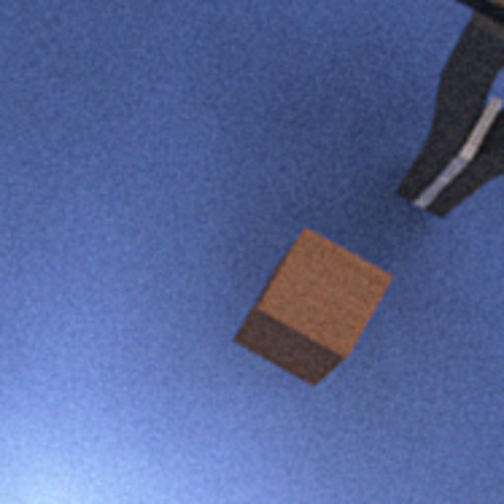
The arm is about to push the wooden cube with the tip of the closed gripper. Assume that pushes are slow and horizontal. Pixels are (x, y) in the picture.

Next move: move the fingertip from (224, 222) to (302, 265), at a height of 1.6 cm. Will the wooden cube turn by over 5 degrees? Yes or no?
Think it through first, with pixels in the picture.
In the picture, it goes mostly right.
The center of mass is at (309, 309).
The push's line passes above the center of mass.
Pushing right, above the center of mass, turns it clockwise.
Answer: Yes
